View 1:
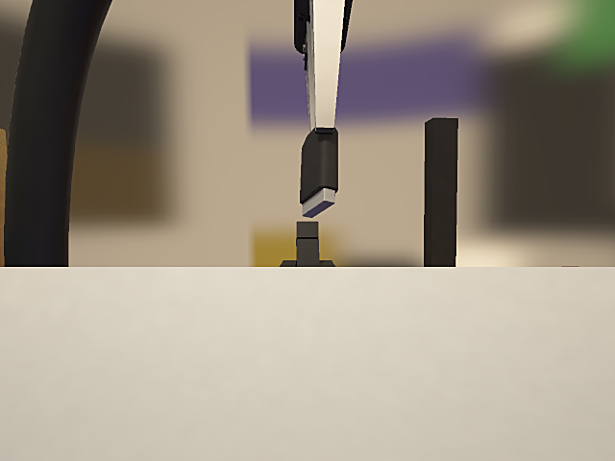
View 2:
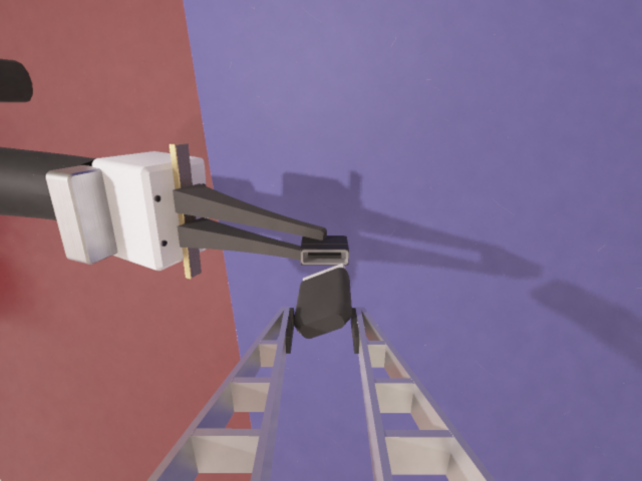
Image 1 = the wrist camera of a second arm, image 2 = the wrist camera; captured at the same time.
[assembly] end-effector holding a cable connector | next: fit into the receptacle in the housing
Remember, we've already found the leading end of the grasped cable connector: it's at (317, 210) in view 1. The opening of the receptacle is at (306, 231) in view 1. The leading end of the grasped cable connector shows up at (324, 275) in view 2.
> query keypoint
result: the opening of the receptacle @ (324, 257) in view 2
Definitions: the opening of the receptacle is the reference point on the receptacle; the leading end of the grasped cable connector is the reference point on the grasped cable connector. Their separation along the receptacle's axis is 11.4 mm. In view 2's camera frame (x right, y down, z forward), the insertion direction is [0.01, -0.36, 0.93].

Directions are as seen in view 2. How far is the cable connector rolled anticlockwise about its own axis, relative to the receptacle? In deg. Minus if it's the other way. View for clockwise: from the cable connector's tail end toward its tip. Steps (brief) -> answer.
Across its tip, its midline runs from (304, 282) to (345, 267)
Matched to the receptacle, that would run from (302, 274) to (347, 275)
So it's rolled about 24° anticlockwise
Final answer: 24
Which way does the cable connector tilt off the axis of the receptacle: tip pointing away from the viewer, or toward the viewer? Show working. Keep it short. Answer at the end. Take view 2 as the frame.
If it were straight, the cable connector would be seen about 27° from end-on
It's seen about 29° from end-on
Its tail end leans 29 - 27 = 2° away from the viewer, so its tip points toward the viewer
Final answer: toward
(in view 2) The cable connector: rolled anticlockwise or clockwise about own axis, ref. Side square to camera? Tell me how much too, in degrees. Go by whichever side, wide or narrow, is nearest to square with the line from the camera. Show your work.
Across its tip, its midline runs from (304, 282) to (345, 267)
Square to the camera, that would run from (302, 274) to (347, 276)
So it's rolled about 27° anticlockwise
Final answer: anticlockwise, 27°
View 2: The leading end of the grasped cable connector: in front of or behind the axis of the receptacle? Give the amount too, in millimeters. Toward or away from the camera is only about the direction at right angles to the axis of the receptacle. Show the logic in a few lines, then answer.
View 2: tip at (324, 275), receptacle at (324, 257)
View 1: tip at (317, 210), receptacle at (306, 231)
Let g be the gap along the axis, d the offset away from view 2's camera, and s the offset to the right in view 2
s ≈ 0.1 mm
In view 2 it looks 10.0 mm out along the axis: 0.4 g + 0.91 d = 10.0
In view 1 it looks 10.6 mm out along the axis: 0.94 g - 0.02 d - 0.33 s = 10.6
Solving: g = 11.4 mm, d = 6.0 mm
Final answer: behind, 6.0 mm
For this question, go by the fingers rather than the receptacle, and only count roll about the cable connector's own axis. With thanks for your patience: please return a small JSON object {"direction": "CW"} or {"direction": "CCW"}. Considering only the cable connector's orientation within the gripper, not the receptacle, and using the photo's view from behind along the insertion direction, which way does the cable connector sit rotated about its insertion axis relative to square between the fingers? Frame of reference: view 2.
{"direction": "CCW"}
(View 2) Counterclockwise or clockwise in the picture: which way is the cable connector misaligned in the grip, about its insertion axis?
counterclockwise
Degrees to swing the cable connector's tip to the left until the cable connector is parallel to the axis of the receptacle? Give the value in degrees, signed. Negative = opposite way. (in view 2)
2
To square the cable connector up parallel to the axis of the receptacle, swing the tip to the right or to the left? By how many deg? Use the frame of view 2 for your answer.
left, 2°
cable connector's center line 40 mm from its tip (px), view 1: (319, 141)
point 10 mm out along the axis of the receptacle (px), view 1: (306, 212)
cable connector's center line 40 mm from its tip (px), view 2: (322, 318)
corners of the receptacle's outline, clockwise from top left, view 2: (302, 251), (346, 251), (346, 263), (302, 262)
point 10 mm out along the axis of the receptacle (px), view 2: (324, 264)
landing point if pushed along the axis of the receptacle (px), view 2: (324, 266)
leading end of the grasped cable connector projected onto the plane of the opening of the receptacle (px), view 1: (318, 231)
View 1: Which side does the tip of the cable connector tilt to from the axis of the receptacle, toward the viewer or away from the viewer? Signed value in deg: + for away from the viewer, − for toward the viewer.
2
